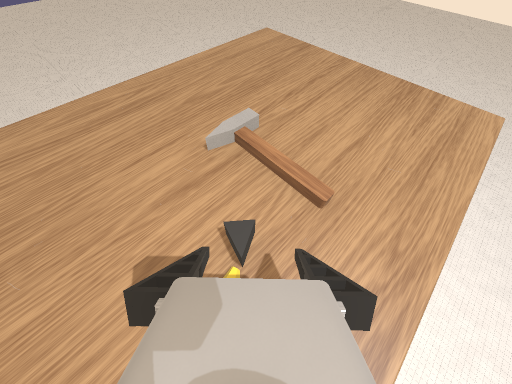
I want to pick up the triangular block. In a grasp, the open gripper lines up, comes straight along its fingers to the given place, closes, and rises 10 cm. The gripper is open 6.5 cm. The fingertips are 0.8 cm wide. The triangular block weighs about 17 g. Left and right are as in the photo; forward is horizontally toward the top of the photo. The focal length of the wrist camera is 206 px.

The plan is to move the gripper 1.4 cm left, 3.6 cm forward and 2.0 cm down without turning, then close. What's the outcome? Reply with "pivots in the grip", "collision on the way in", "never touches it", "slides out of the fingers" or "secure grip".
never touches it
